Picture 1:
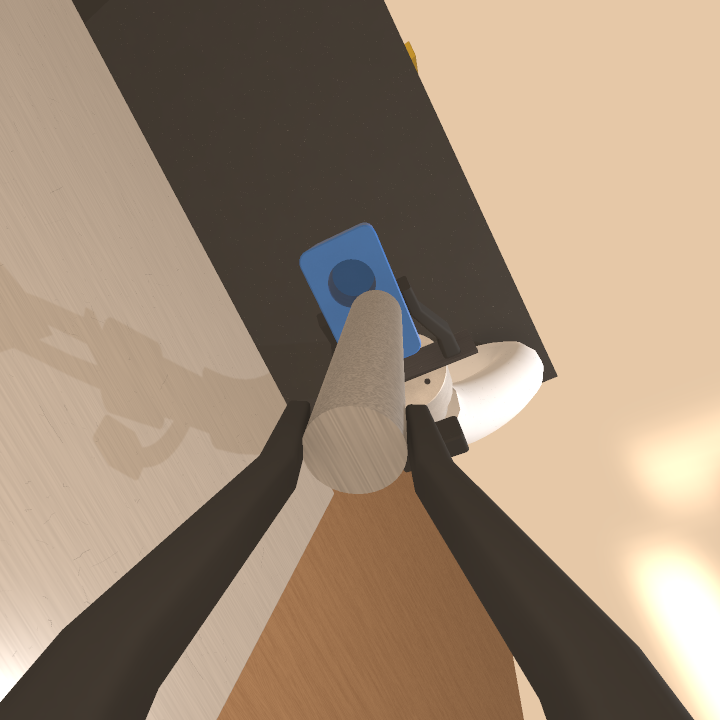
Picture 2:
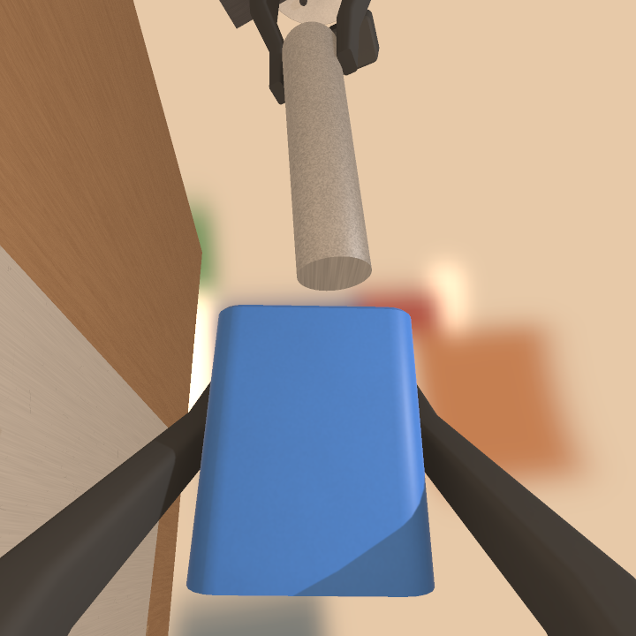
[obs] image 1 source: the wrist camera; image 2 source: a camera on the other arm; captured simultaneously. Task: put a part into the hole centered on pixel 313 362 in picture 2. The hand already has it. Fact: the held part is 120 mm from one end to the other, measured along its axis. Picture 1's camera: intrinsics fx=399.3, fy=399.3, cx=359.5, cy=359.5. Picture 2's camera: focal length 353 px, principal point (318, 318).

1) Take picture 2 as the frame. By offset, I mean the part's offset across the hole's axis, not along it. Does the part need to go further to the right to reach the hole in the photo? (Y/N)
N
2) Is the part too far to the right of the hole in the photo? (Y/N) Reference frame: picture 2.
Y
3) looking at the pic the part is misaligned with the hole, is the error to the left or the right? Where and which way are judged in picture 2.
to the right
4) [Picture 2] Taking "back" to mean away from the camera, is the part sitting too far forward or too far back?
too far forward
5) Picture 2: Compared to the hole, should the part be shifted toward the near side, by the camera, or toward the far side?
Toward the far side, 16 mm.
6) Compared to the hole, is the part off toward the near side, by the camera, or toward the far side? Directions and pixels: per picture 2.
Toward the near side, 16 mm.
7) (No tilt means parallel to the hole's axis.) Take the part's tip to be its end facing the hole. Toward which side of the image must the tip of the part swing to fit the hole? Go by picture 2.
Left
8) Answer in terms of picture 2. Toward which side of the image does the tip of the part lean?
Right
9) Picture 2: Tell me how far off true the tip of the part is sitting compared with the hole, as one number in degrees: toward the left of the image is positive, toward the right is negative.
-5°
